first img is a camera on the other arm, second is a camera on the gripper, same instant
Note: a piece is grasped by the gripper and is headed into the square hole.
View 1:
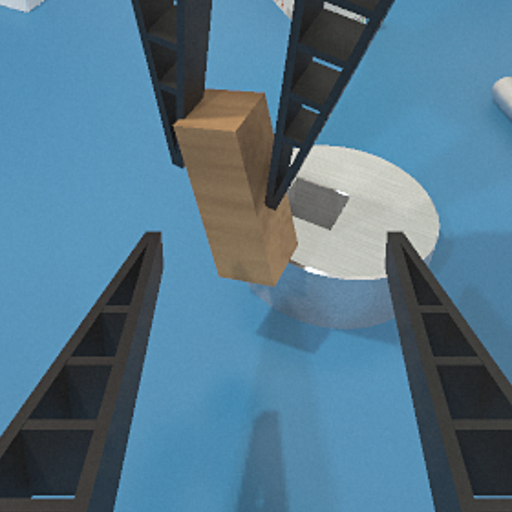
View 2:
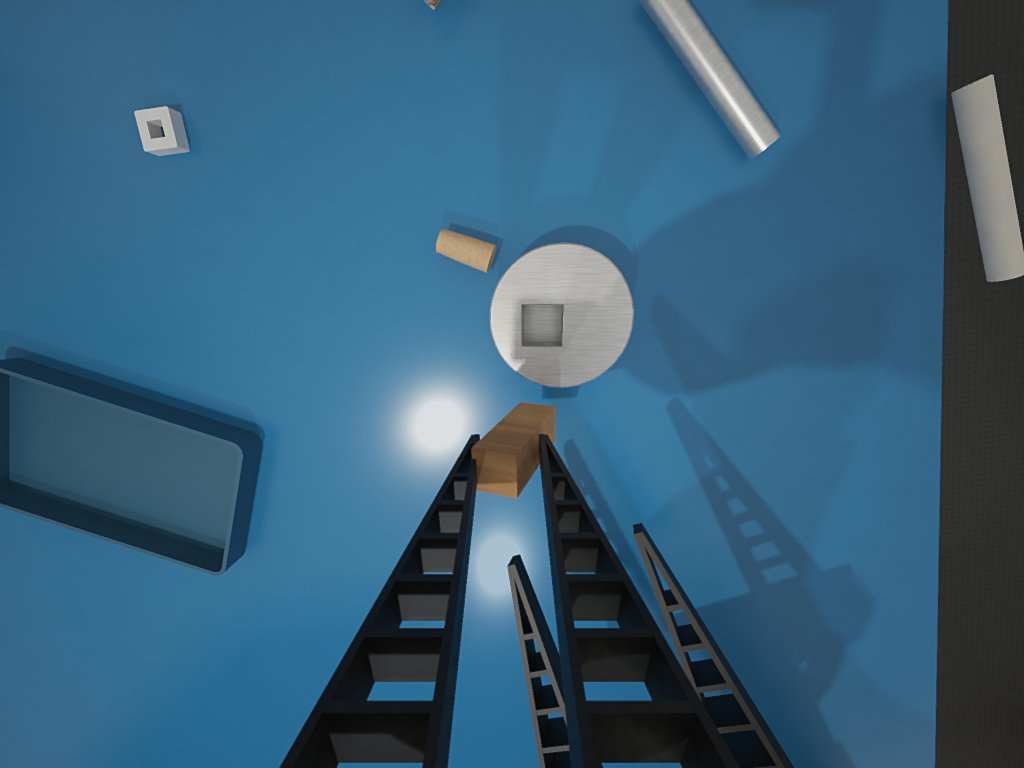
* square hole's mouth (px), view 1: (313, 202)
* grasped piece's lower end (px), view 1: (259, 260)
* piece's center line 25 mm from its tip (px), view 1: (241, 193)
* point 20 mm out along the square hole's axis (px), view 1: (322, 155)
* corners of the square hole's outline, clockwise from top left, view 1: (297, 176), (350, 195), (330, 229), (275, 208)
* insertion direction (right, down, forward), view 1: [-0.12, 0.80, 0.59]
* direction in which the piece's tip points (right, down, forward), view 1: [0.18, 0.81, 0.56]
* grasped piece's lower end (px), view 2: (537, 421)
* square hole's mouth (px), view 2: (542, 325)
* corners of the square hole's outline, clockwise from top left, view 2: (521, 304), (563, 304), (562, 346), (521, 346)
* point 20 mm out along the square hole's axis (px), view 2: (541, 330)
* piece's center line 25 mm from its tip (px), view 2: (519, 442)
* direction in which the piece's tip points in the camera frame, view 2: [0.36, -0.30, 0.88]
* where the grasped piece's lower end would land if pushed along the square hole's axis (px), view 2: (537, 415)
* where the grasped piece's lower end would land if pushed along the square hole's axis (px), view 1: (255, 284)

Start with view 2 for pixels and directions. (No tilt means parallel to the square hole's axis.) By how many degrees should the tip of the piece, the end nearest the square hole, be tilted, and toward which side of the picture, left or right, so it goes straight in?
17° to the left

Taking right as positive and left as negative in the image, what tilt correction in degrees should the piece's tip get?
-17°

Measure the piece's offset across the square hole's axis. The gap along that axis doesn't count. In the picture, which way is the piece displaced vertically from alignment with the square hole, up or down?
Down

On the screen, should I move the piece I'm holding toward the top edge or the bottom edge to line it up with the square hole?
top

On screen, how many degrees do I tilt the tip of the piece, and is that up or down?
5°, down

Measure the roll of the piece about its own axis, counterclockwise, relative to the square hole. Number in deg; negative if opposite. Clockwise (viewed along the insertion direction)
0
